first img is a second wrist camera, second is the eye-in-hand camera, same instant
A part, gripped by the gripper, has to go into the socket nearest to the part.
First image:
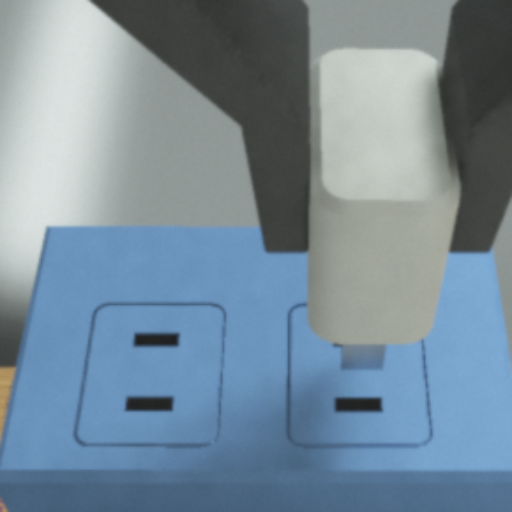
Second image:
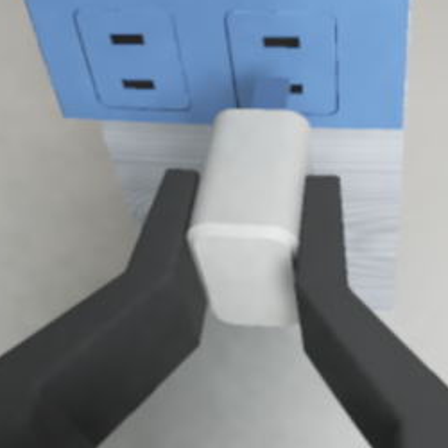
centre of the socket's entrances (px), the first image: [357, 371]
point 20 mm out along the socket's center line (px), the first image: [364, 295]

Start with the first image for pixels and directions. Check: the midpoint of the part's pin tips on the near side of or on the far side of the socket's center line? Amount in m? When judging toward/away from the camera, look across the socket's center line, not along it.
0.0003 m to the near side

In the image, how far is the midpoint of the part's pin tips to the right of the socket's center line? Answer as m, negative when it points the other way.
-0.0001

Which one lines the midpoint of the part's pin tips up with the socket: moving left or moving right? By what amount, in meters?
0.0001 m right
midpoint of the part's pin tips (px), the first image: [359, 332]
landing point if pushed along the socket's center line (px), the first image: [356, 372]
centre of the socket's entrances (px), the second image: [283, 66]
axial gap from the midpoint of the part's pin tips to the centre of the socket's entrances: 0.0111 m
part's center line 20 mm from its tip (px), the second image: [265, 179]
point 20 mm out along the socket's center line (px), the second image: [272, 134]
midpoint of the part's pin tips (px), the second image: [276, 103]
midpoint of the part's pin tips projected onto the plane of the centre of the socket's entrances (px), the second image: [282, 67]
